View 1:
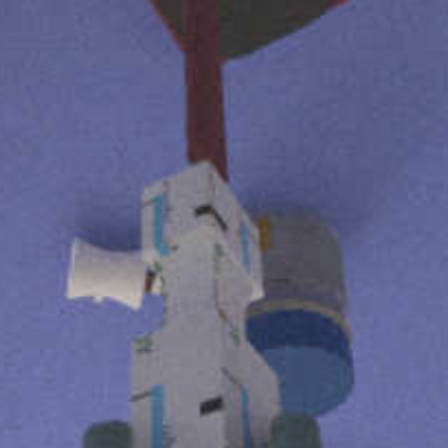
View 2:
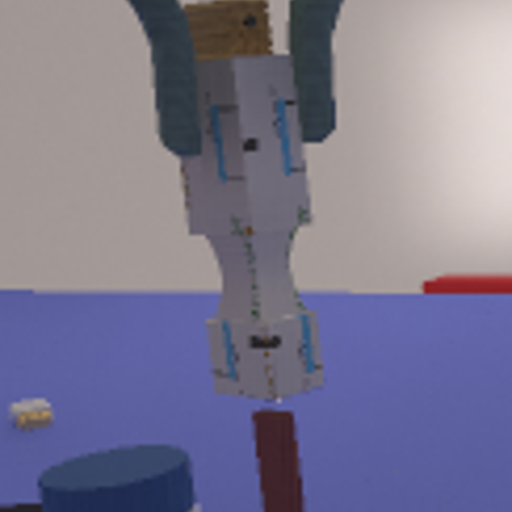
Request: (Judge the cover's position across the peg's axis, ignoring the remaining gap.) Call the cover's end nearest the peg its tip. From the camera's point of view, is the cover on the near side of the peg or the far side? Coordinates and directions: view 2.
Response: The far side.
